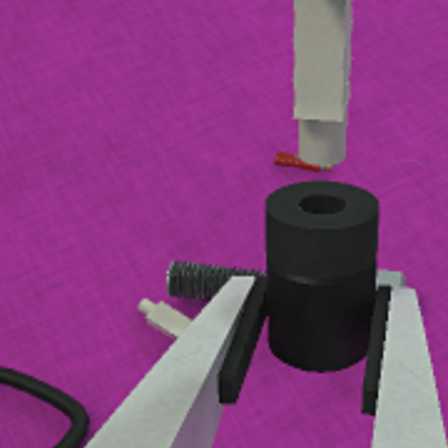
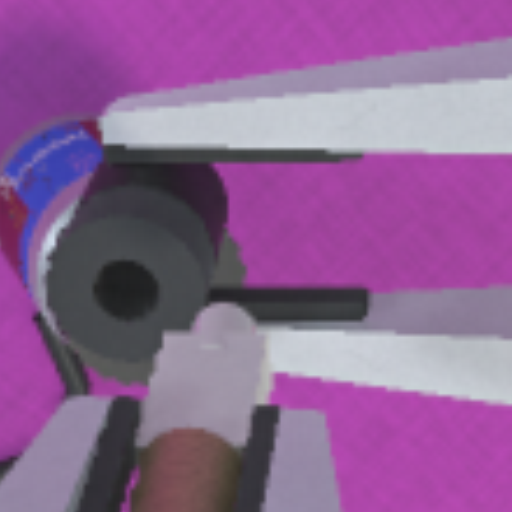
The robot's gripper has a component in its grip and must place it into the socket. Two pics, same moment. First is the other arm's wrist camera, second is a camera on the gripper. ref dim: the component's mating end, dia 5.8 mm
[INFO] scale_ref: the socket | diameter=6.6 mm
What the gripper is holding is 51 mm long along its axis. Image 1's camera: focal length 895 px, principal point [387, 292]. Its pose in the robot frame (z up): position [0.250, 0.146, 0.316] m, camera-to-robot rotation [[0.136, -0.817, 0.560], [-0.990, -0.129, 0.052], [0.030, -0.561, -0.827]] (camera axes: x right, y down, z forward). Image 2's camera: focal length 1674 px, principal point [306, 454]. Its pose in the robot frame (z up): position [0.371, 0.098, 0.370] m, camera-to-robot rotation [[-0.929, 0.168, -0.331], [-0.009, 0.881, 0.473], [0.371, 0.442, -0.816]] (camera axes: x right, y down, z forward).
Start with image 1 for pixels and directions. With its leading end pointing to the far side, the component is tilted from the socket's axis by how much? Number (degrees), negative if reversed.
0
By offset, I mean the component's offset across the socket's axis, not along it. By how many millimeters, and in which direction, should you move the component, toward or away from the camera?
11.4 mm away from the camera
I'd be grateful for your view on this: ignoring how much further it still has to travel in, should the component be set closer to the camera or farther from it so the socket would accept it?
farther
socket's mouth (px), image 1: [322, 203]
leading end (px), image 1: [321, 157]
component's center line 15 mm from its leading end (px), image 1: [324, 33]
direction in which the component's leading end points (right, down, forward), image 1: [-0.05, 0.86, 0.51]
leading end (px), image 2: [225, 329]
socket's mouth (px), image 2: [126, 291]
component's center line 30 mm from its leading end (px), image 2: [186, 496]
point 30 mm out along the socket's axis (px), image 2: [72, 439]
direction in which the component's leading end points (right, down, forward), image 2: [0.06, -0.50, 0.86]
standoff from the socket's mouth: 11.5 mm
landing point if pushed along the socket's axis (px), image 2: [237, 278]
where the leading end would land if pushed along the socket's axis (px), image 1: [321, 240]
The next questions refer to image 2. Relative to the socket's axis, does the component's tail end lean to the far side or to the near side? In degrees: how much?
0 degrees
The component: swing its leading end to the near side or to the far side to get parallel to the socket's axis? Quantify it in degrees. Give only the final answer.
0 degrees
